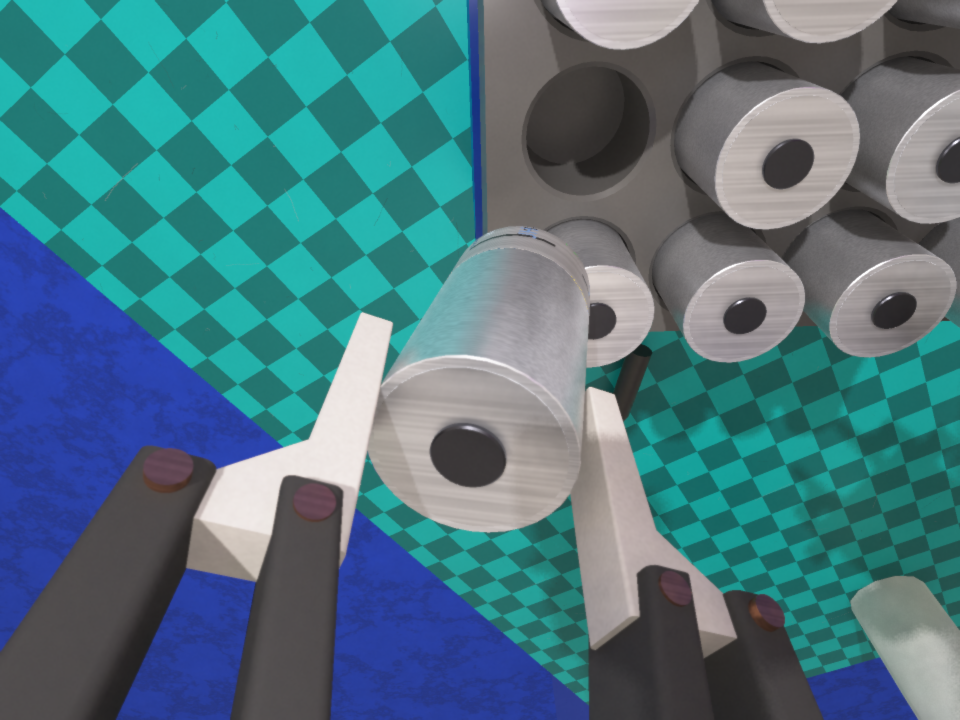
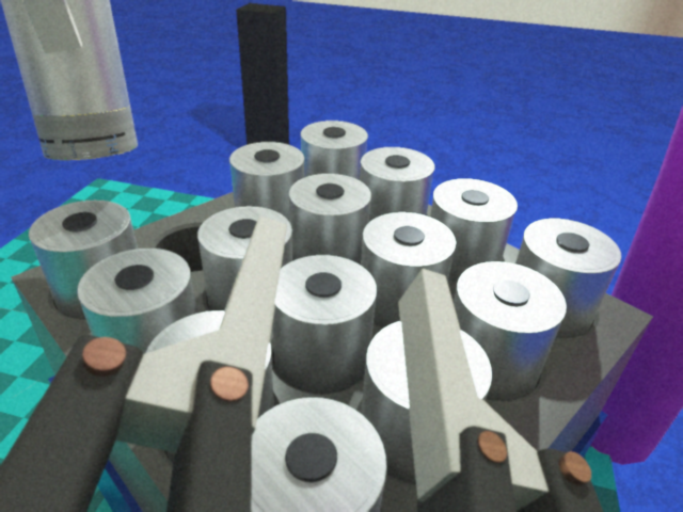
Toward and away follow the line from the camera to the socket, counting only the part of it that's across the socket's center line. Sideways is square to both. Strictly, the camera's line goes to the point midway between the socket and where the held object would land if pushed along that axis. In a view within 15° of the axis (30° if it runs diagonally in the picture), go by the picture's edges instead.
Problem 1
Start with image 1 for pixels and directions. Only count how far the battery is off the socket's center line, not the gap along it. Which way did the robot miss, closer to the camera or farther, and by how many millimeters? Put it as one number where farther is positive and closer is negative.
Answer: +14 mm
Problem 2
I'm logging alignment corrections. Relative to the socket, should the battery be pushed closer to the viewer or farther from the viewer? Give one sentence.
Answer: It should be pushed closer to the viewer.
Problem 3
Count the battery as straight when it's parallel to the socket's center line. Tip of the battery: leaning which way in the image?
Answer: Right
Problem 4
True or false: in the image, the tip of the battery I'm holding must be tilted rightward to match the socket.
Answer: False
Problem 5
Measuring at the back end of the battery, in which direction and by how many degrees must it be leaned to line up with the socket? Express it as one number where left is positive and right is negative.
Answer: -9°
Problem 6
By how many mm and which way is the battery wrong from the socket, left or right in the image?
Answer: 30 mm left
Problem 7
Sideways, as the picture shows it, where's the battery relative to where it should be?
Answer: Too far left
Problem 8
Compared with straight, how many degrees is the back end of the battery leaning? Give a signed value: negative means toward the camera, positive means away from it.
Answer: -10°
